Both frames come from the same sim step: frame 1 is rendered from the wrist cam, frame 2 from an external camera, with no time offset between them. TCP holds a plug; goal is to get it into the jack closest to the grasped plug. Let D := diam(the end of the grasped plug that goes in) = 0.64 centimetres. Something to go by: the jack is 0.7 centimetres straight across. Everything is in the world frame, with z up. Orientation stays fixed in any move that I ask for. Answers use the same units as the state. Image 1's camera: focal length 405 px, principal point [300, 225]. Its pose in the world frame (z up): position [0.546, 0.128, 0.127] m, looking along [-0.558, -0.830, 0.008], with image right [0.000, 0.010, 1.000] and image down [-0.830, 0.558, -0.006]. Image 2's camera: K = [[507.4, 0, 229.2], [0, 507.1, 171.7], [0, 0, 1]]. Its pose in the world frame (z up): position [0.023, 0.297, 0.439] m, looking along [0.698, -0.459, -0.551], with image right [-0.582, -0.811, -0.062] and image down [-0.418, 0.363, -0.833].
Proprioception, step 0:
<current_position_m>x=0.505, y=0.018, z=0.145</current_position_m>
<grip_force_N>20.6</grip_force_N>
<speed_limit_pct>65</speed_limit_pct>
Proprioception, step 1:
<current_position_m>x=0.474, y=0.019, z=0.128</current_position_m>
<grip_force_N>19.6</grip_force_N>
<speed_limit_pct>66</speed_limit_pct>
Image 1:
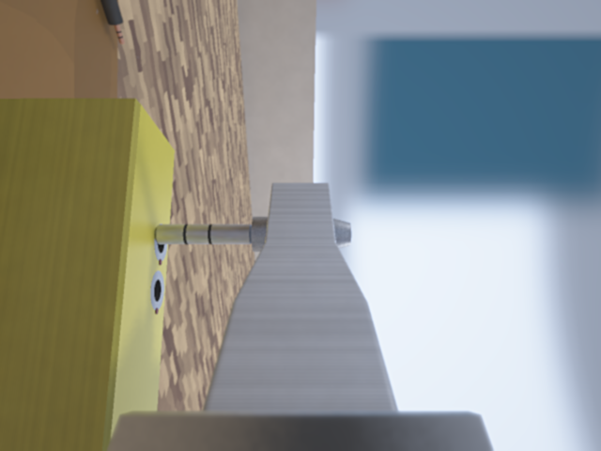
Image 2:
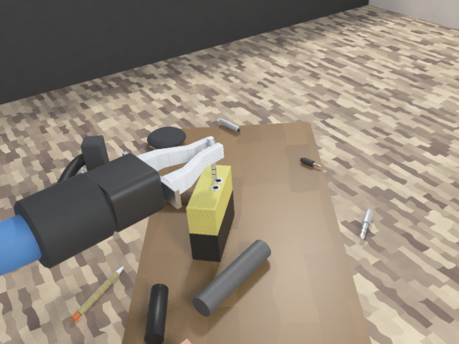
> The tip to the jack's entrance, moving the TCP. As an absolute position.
x=0.469, y=0.017, z=0.128
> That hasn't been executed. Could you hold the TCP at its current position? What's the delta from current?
x=0.000, y=0.000, z=0.000
